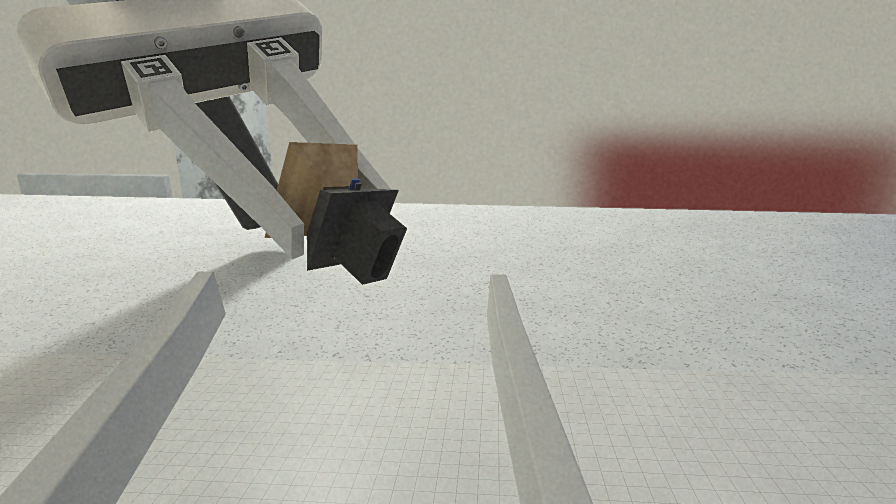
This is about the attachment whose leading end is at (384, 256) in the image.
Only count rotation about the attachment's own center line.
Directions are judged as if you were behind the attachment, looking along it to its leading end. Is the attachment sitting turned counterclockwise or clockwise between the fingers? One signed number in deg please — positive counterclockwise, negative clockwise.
20

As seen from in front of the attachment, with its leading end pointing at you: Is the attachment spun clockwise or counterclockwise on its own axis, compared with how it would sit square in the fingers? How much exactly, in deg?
20° clockwise

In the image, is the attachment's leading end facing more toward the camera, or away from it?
Toward
